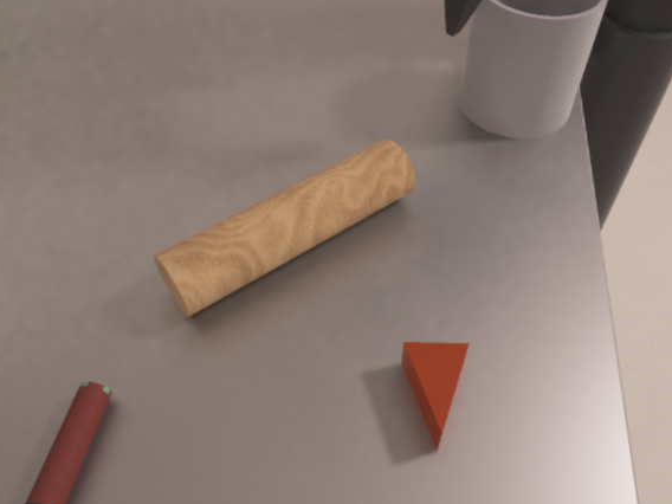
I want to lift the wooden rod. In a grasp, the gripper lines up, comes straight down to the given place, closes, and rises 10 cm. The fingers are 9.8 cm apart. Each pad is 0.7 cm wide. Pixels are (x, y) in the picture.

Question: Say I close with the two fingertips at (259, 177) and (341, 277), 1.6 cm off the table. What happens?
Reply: It's held firmly, and lifts cleanly.
